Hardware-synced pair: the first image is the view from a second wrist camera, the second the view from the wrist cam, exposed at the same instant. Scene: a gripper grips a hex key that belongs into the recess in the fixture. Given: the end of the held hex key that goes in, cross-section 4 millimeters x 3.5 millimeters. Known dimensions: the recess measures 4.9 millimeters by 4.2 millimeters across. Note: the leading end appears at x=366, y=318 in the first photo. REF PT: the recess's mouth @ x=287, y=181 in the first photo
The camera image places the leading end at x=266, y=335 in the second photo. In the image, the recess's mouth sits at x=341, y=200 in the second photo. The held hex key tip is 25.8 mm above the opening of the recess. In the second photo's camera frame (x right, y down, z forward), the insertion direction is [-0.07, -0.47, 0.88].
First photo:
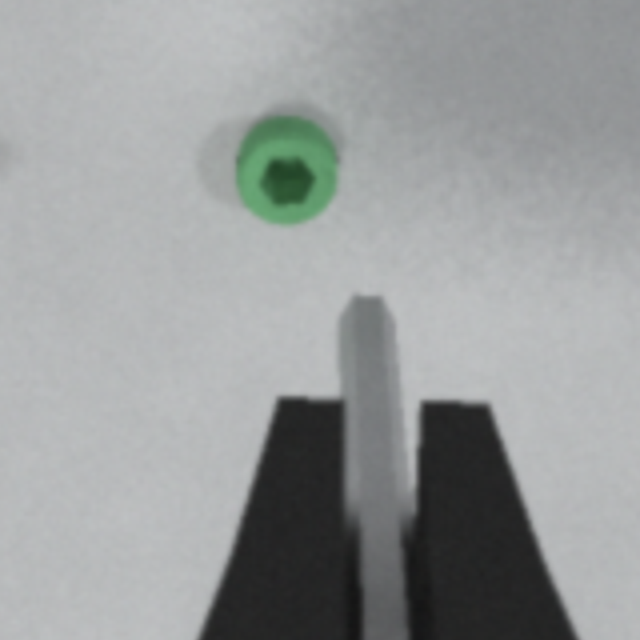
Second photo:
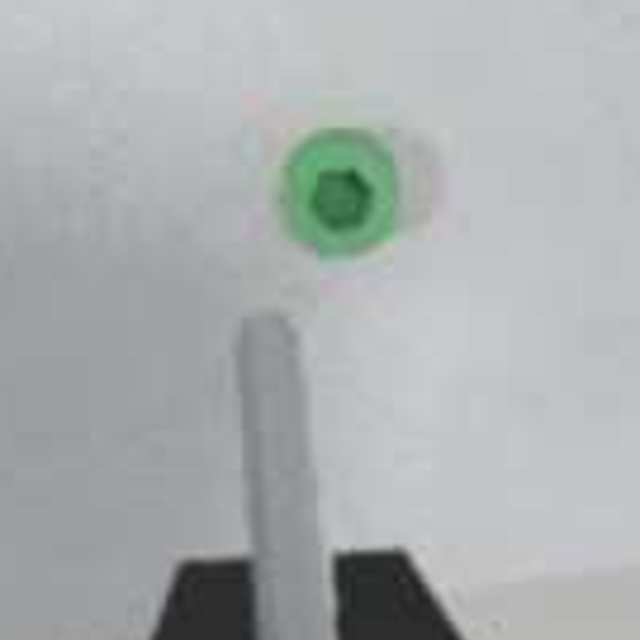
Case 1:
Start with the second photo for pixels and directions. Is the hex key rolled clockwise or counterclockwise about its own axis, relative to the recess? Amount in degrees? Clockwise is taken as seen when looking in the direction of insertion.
Clockwise, 7°

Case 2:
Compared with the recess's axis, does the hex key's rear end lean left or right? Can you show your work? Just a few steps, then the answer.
Leading end at x=266, y=335
30 mm back along its center line: x=292, y=609
If it were straight, that would be at x=266, y=511
The difference has a component of 22.0 px right
At about 19.0 px/mm, that's 22.0 / 19.0 = 1.2 mm
Its rear end leans asin(1.2 / 30) = 2° that way, so its leading end points left
Answer: Right

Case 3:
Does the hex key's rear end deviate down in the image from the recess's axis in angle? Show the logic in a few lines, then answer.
Leading end at x=266, y=335
30 mm back along its center line: x=292, y=609
If it were straight, that would be at x=266, y=511
The difference has a component of 103.0 px down in the image
At about 17.66 px/mm, that's 103.0 / 17.66 = 5.8 mm
Its rear end leans asin(5.8 / 30) = 11° that way, so its leading end points up in the image
Answer: Yes

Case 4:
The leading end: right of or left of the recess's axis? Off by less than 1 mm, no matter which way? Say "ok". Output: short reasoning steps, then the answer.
Leading end at x=266, y=335, recess at x=341, y=200
Gap along the axis ≈ 25.8 mm
Pushed straight in, it lands at x=266, y=223
Its miss has a component of 75.5 px left
Scale that way ≈ 14.24 px/mm
Offset = 75.5 / 14.24 = 5.3 mm
Answer: Left

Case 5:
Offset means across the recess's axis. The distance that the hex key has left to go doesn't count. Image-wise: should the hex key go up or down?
Up

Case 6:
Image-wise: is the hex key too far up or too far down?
Too far down
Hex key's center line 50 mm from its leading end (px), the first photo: x=382, y=619
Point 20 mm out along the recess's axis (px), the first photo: x=289, y=296
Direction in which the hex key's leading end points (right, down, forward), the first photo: [-0.03, -0.08, 1.00]
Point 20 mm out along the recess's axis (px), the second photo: x=349, y=282
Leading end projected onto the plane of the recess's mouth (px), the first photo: x=353, y=166
